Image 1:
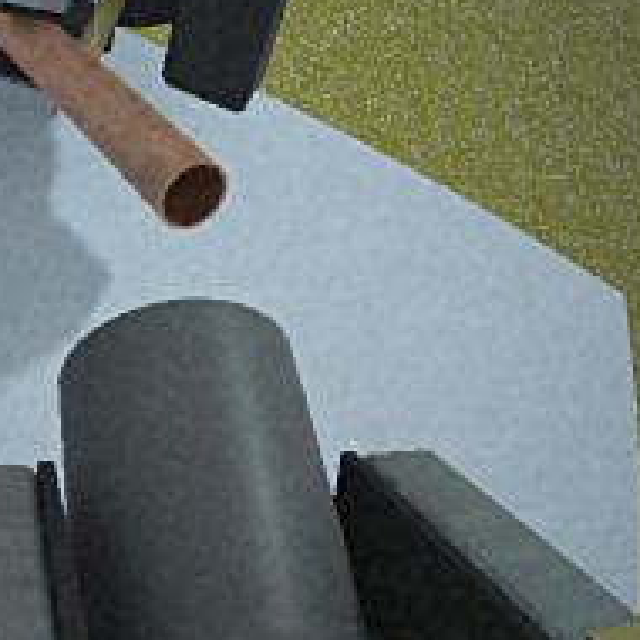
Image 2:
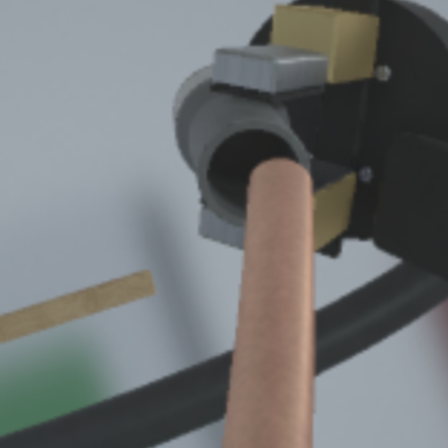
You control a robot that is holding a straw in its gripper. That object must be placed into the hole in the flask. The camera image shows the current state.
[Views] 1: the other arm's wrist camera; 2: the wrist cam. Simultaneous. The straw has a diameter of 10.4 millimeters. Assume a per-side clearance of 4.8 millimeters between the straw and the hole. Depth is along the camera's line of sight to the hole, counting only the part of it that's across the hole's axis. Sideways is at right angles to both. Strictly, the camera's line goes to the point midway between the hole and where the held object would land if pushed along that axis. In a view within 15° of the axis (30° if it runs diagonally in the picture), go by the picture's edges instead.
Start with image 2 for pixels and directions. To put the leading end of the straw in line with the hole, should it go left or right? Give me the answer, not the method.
Left
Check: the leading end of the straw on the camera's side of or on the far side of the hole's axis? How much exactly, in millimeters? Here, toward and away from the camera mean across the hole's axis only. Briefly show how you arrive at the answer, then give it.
Image 2: leading end at [280, 185], hole at [254, 175]
Image 1: leading end at [193, 195], hole at [175, 376]
Let g be the gap along the axis, d the offset away from image 2's camera, and s the offset to the right in image 2
s ≈ 3.5 mm
In image 2 it looks 3.4 mm out along the axis: 0.32 g + 0.95 d - 0.04 s = 3.4
In image 1 it looks 22.5 mm out along the axis: 0.81 g + 0.45 d + 0.38 s = 22.5
Solving: g = 29.6 mm, d = -6.2 mm
Answer: Camera's side, 6.2 mm
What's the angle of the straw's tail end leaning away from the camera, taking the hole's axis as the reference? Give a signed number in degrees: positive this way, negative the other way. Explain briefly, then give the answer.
Leading end at [280, 185]
30 mm back along its center line: [276, 317]
If it were straight, that would be at [321, 259]
The difference has a component of 39.4 px away from the camera
At about 6.8 px/mm, that's 39.4 / 6.8 = 5.8 mm
Its tail end leans asin(5.8 / 30) = 11° that way, so its leading end points towards the camera
Answer: 11
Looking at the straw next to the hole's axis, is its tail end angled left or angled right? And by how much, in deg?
Left, 17 degrees
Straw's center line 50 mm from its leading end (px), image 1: [50, 56]
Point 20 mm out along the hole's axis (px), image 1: [150, 242]
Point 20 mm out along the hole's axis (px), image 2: [269, 207]
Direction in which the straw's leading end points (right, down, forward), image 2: [0.22, -0.74, 0.64]
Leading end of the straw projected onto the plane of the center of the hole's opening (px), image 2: [254, 141]
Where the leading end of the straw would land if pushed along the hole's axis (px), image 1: [241, 379]
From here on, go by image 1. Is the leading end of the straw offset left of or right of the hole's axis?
Right
